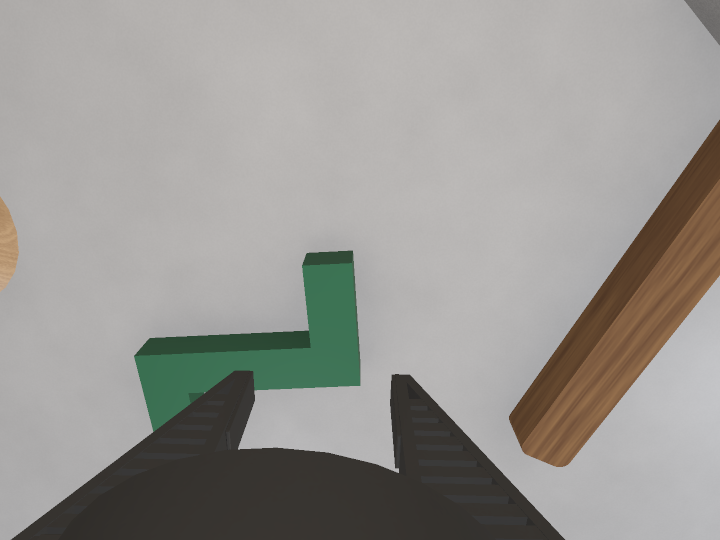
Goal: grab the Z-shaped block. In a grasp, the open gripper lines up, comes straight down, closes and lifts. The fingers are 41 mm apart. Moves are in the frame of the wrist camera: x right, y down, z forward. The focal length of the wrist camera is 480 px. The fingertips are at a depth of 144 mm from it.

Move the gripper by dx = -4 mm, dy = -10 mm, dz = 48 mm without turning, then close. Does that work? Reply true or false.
false

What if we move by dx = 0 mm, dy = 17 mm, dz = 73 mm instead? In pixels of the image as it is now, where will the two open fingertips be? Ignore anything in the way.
[289, 384] and [380, 387]

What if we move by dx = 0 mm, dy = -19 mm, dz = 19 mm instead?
[266, 315] and [387, 318]
